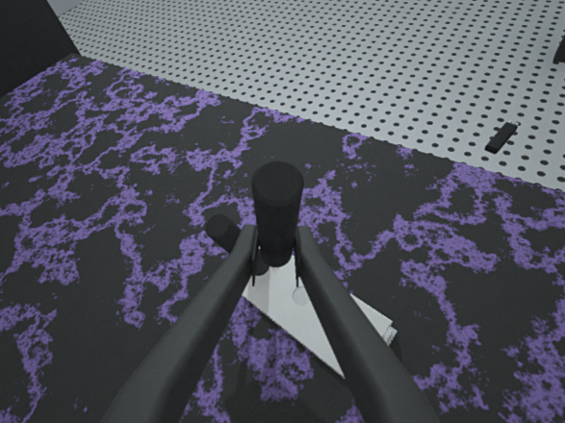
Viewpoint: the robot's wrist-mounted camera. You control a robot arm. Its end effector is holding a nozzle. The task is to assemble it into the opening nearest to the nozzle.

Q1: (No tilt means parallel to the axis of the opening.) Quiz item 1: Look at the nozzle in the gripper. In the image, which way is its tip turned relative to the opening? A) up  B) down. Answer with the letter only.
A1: A
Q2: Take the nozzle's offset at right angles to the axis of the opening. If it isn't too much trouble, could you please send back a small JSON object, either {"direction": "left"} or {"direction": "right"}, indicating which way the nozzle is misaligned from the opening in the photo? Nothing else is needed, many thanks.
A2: {"direction": "left"}
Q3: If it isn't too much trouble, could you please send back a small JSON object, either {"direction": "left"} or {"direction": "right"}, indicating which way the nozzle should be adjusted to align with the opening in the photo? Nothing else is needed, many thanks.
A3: {"direction": "right"}
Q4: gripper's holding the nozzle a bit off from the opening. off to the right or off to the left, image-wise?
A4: to the left
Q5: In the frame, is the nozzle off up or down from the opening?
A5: up
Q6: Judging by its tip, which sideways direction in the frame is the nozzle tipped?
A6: Left
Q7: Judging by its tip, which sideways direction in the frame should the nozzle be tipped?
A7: Right
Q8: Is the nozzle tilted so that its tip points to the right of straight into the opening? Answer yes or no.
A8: no
